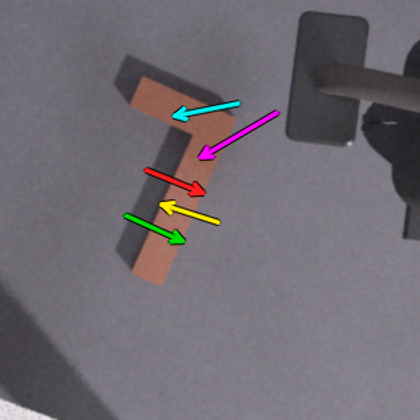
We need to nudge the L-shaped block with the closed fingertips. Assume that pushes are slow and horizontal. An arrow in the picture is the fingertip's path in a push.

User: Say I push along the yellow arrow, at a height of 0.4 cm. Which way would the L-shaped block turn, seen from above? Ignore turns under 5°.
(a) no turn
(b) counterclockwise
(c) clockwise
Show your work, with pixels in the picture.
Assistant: The push goes from (218, 222) to (162, 204).
In the picture, it goes mostly left.
The center of mass is at (179, 170).
The push's line passes below the center of mass.
Pushing left, below the center of mass, turns it clockwise.
Answer: c
